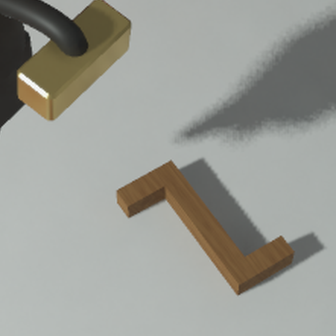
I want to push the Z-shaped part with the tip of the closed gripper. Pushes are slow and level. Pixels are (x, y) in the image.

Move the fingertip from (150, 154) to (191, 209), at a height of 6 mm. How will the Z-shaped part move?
It slides along with almost no turn.
